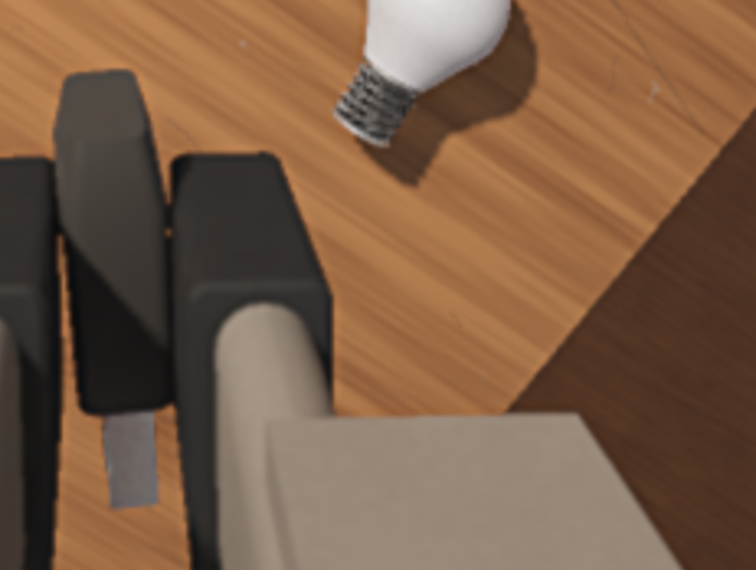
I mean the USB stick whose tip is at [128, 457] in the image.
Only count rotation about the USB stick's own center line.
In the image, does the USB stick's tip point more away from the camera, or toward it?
away
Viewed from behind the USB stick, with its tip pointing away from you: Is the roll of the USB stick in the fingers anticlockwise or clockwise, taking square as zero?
anticlockwise
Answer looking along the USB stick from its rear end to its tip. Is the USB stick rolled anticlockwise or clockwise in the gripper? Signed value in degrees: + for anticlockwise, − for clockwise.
5
